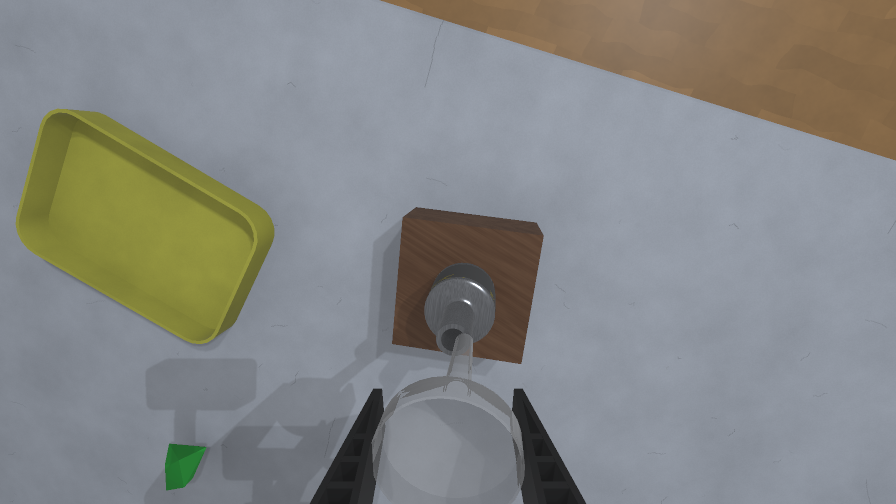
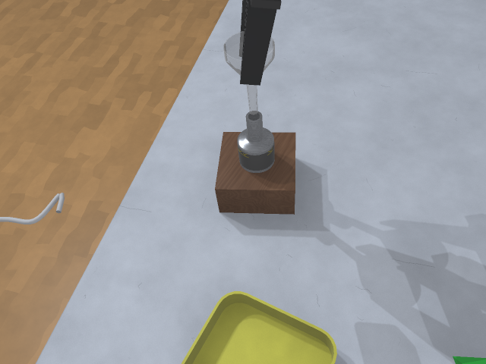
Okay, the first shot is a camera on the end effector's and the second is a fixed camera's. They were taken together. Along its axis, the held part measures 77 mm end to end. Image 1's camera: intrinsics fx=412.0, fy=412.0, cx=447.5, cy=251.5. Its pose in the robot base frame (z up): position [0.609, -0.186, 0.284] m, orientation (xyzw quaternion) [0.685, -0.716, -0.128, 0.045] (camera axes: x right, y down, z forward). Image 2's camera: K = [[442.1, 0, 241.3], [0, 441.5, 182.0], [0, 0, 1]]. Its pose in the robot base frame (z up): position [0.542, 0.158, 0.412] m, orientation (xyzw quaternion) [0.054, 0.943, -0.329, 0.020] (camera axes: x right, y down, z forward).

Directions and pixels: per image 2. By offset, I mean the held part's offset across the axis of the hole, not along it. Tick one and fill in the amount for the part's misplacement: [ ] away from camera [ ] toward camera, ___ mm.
Away from camera, 5.2 mm

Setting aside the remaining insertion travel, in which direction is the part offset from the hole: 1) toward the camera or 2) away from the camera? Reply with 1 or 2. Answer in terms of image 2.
2

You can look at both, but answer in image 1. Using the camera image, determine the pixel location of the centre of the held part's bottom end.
(464, 341)

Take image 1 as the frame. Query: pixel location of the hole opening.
(453, 340)

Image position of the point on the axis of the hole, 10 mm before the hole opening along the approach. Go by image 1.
(451, 350)

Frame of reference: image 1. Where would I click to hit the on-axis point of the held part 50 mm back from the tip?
(454, 407)

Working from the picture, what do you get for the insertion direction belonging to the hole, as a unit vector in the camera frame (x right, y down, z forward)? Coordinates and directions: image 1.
[0.11, -0.24, 0.96]

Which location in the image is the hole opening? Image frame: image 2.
(254, 116)

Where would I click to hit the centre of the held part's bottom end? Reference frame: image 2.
(253, 111)

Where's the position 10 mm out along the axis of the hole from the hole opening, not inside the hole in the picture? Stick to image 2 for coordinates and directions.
(253, 108)

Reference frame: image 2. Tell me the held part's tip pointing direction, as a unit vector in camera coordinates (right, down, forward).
[0.07, 0.62, 0.78]

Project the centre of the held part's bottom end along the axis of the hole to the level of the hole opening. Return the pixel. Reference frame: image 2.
(253, 112)

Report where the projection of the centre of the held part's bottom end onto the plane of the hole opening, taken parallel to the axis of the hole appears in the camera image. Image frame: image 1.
(464, 340)

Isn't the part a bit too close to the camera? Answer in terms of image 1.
Yes

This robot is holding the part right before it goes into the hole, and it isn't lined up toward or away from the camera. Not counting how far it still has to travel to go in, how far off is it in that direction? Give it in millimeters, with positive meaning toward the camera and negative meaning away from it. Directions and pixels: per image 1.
+0.9 mm

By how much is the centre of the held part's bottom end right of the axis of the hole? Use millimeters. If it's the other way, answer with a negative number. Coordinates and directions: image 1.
5.1

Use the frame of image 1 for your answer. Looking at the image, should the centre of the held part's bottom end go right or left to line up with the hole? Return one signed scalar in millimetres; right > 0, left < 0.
-5.1
